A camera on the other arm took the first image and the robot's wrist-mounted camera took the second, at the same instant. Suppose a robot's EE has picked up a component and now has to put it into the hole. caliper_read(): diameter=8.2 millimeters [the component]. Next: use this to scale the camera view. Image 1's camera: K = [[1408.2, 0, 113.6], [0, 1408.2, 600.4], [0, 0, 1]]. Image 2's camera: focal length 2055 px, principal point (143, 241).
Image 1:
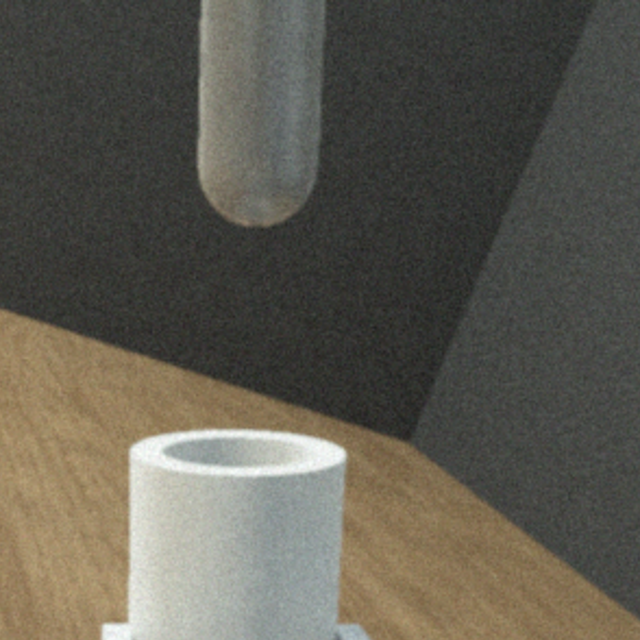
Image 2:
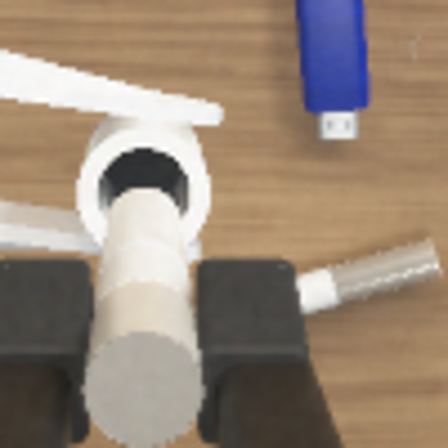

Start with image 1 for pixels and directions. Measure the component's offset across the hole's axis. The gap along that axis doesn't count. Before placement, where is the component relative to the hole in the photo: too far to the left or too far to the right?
It's too far to the right.

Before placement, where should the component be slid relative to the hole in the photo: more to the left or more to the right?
It should be slid more to the left.

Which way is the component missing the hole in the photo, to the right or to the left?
It's missing it to the right.
